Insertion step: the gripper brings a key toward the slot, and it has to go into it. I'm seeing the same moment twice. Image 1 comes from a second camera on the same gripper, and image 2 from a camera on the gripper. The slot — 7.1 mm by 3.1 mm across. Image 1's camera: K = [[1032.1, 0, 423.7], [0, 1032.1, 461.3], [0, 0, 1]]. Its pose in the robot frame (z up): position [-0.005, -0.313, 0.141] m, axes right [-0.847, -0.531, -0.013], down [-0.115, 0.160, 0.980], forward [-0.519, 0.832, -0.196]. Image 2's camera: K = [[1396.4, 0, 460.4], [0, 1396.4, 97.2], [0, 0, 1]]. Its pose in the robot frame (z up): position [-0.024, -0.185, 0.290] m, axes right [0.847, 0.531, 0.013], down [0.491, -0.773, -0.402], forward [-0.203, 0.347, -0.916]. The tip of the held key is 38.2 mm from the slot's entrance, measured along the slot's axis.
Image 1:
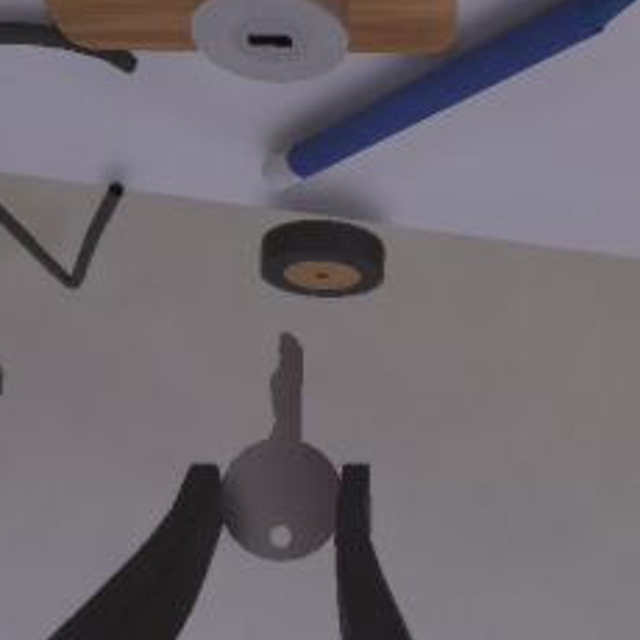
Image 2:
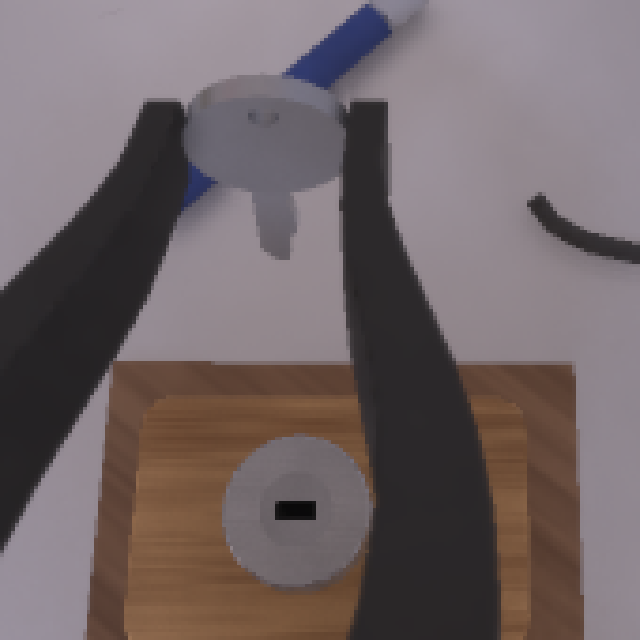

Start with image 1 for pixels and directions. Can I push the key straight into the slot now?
Not yet. Tilt the key's tail end 13.5 degrees towards the camera, pivoting on its tip. Move the key 5.1 mm left and 33.6 mm towards the camera. Then slide it straight in.
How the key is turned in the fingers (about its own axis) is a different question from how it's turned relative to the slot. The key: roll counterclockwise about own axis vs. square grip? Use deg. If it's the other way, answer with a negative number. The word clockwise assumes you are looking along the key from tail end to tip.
0.4
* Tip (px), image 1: (286, 333)
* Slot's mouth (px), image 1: (270, 40)
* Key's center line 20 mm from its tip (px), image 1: (284, 440)
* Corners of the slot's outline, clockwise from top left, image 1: (246, 34), (290, 35), (293, 46), (249, 46)
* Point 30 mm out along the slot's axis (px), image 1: (261, 213)
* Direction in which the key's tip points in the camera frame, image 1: [0.03, -1.00, -0.04]
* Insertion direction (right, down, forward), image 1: [0.01, -0.98, 0.20]
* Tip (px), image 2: (284, 252)
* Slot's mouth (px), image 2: (296, 509)
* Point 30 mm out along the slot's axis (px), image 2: (277, 483)
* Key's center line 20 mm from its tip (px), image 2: (274, 180)
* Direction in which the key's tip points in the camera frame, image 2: [-0.03, 0.60, 0.80]
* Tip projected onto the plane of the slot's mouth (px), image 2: (306, 315)
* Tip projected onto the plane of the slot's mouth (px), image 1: (294, 145)
